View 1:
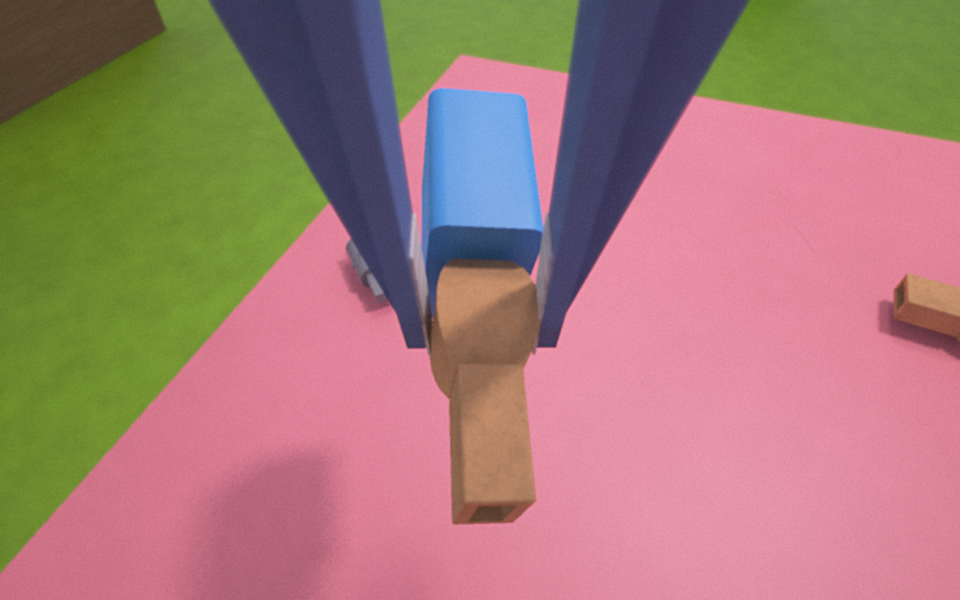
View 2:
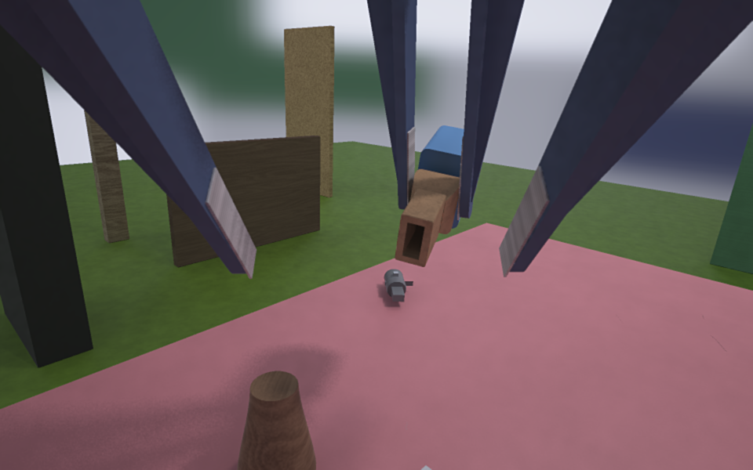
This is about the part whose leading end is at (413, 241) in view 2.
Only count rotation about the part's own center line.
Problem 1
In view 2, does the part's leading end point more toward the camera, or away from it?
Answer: toward
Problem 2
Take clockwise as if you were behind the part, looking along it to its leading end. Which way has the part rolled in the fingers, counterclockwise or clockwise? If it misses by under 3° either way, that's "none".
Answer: counterclockwise
